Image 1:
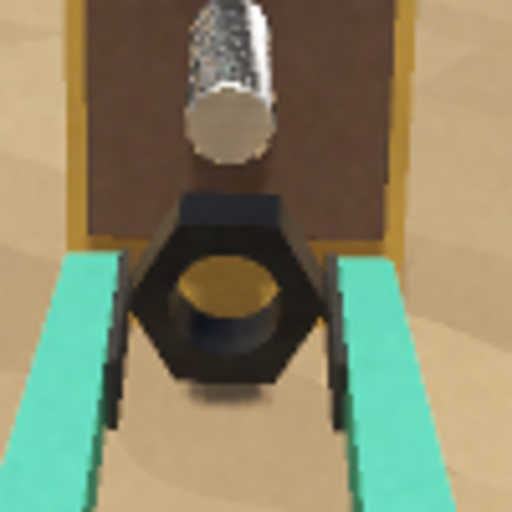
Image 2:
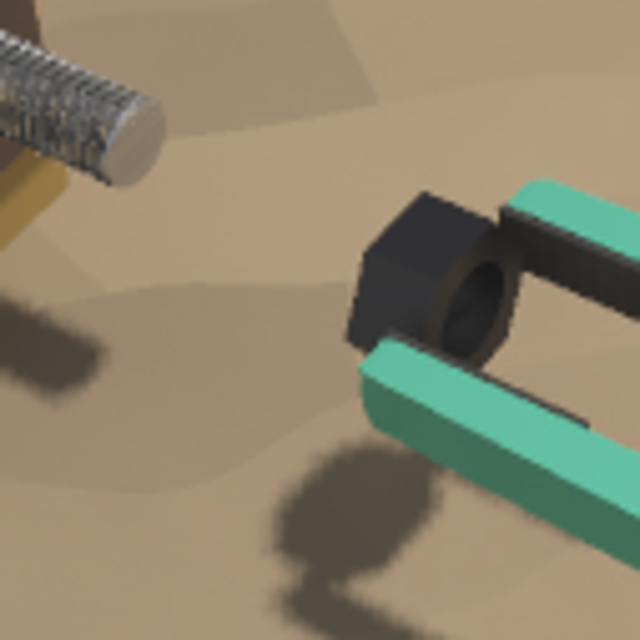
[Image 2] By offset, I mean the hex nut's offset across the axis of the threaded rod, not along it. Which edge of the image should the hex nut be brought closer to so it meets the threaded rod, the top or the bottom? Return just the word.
top
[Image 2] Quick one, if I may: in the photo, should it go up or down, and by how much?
Up, 1.3 mm
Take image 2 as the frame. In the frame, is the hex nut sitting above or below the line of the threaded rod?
Below
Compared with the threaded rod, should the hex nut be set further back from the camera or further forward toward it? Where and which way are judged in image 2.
Further forward
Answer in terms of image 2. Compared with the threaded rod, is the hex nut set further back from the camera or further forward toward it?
Further back
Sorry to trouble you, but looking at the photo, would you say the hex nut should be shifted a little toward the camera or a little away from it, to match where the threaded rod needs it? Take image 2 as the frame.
toward
